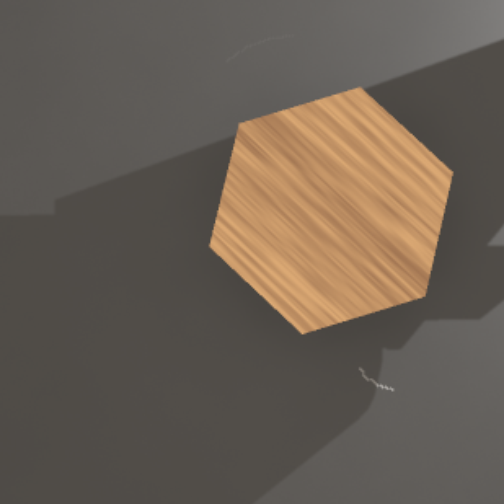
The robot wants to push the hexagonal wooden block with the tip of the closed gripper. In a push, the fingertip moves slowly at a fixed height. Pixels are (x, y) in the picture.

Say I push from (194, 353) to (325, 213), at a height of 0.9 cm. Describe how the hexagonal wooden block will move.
It slides along with almost no turn.
